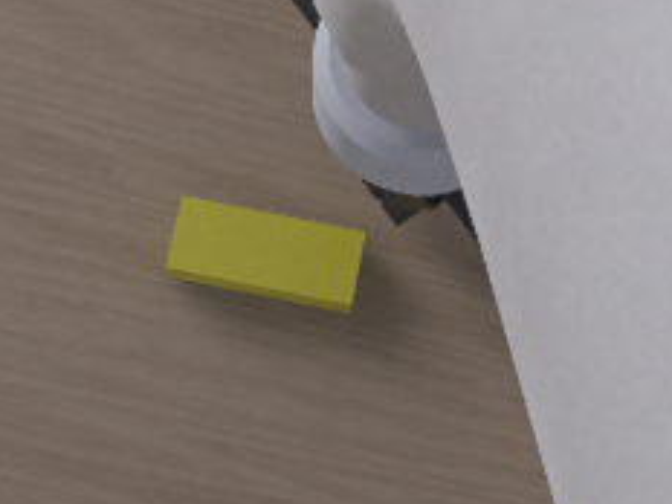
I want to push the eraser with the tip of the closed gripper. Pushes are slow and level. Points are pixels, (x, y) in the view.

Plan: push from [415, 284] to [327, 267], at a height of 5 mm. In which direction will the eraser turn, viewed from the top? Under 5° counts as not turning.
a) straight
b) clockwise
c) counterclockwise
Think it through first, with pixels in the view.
In the view, it goes mostly left.
The center of mass is at [266, 254].
The push's line passes through the center of mass.
Pushing left, through the center of mass, slides it with almost no turn.
Answer: a
